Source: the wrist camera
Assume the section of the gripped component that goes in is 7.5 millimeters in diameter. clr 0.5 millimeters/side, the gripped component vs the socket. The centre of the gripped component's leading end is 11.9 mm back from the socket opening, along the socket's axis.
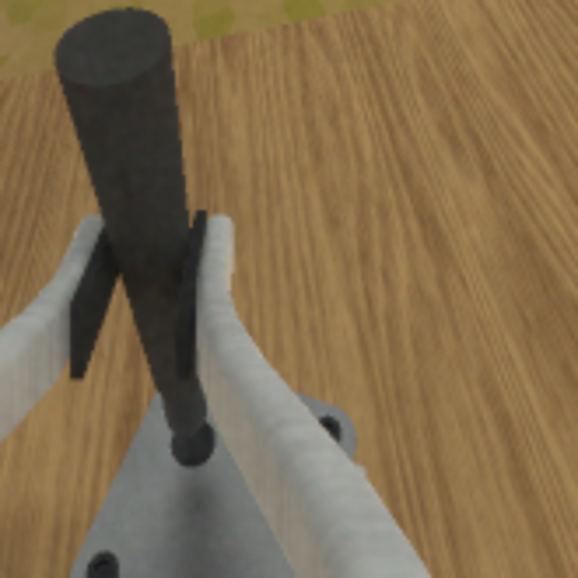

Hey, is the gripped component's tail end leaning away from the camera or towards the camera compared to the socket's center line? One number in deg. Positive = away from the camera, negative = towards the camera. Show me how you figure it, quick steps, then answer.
Leading end at [186, 414]
50 mm back along its center line: [147, 217]
If it were straight, that would be at [161, 213]
The difference has a component of 1.1 px towards the camera
At about 5.3 px/mm, that's 1.1 / 5.3 = 0.2 mm
Its tail end leans asin(0.2 / 50) = 0° that way
=> 0
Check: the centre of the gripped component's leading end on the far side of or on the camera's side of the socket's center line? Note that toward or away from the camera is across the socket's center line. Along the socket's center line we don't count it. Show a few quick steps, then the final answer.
Leading end at [186, 414], socket at [193, 442]
Gap along the axis ≈ 11.9 mm
Pushed straight in, it lands at [191, 454]
Its miss has a component of 11.7 px towards the camera
Scale that way ≈ 5.8 px/mm
Offset = 11.7 / 5.8 = 2.0 mm
=> Camera's side
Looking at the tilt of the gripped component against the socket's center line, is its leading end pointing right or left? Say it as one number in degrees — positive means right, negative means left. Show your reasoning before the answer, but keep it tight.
Leading end at [186, 414]
50 mm back along its center line: [147, 217]
If it were straight, that would be at [161, 213]
The difference has a component of 14.8 px left
At about 6.6 px/mm, that's 14.8 / 6.6 = 2.2 mm
Its tail end leans asin(2.2 / 50) = 3° that way, so its leading end points right
=> 3
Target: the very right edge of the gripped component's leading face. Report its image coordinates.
[207, 408]
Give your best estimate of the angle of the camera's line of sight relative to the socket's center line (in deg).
30°
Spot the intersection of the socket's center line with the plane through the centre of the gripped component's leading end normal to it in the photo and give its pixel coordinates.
[188, 402]
